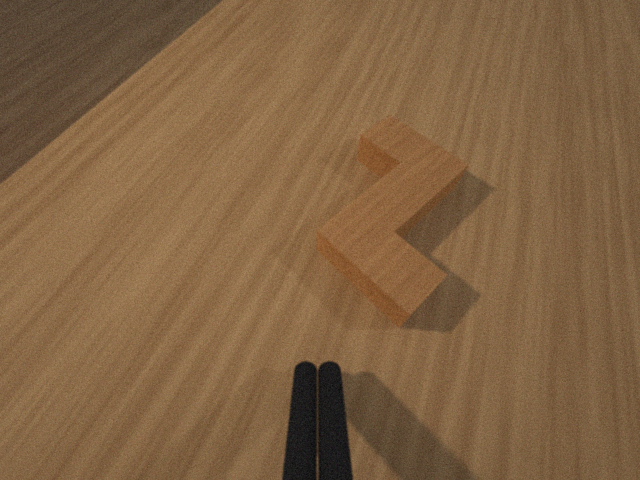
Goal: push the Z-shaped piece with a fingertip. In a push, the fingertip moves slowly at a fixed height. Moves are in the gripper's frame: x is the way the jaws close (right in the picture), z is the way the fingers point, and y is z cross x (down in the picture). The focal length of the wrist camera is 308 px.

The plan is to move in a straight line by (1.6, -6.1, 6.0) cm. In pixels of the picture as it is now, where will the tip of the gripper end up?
(346, 205)

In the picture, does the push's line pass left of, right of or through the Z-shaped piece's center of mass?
Left of it

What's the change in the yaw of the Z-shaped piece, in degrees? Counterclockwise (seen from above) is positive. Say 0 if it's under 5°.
-17
